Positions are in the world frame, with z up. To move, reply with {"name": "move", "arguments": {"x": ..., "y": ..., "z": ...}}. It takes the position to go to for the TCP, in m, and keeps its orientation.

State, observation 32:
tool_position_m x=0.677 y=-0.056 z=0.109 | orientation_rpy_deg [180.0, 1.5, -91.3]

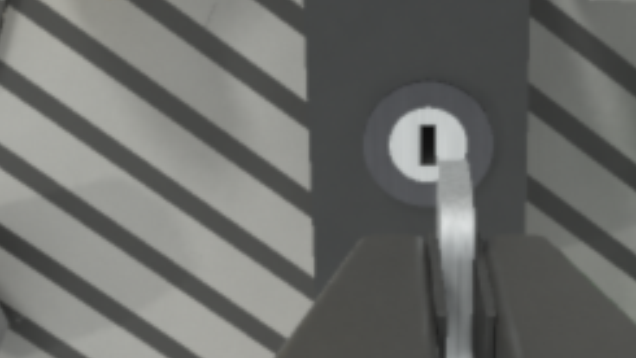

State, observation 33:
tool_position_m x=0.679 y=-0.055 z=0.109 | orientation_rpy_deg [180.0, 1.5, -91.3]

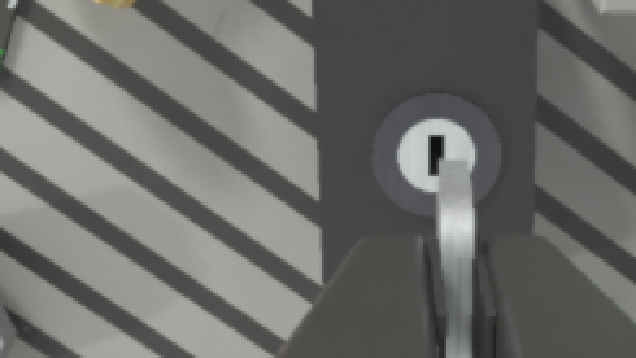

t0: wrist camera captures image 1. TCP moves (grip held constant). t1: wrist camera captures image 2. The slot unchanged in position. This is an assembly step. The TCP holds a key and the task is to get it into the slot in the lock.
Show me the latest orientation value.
[180.0, 1.5, -91.3]
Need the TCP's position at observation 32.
x=0.677 y=-0.056 z=0.109
